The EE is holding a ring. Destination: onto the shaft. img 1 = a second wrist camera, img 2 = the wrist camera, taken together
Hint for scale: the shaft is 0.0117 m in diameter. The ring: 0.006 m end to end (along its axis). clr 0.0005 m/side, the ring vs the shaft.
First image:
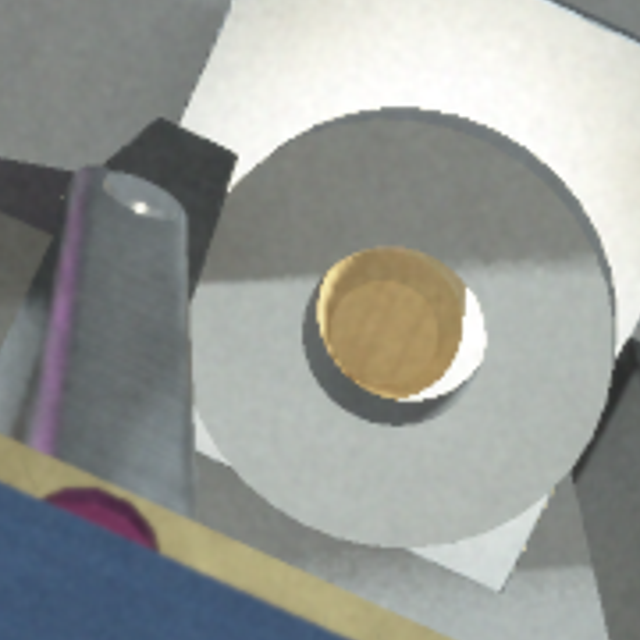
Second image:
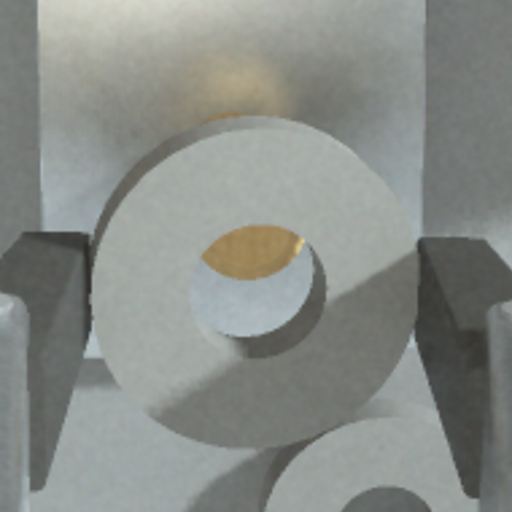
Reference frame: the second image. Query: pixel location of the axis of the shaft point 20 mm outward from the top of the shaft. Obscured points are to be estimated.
[266, 291]
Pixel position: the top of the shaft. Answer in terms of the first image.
[384, 332]
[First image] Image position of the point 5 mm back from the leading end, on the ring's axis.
[395, 332]
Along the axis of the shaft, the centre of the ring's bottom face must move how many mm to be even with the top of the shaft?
4 mm
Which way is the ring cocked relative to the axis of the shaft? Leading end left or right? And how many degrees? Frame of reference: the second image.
left, 5°
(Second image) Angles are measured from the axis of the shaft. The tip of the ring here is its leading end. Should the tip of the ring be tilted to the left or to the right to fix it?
The tip should be tilted to the right.
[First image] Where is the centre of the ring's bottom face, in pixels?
[405, 314]
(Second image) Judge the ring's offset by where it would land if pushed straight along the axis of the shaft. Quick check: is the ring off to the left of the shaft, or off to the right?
It's off to the left.
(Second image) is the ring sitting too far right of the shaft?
no
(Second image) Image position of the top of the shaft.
[249, 228]
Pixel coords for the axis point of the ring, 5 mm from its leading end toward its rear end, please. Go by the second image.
[256, 288]
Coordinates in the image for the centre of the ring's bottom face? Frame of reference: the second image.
[247, 272]
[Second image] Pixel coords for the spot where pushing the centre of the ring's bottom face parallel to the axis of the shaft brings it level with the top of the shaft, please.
[244, 259]
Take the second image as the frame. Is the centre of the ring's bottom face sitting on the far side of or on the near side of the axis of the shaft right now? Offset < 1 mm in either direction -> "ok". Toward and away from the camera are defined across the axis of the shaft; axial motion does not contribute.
far side
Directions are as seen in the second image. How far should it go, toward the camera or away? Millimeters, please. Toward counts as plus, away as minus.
+3 mm
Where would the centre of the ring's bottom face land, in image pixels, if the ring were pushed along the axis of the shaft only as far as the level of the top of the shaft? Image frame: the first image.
[408, 298]
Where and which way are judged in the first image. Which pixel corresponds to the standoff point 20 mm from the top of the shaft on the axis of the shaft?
[363, 422]
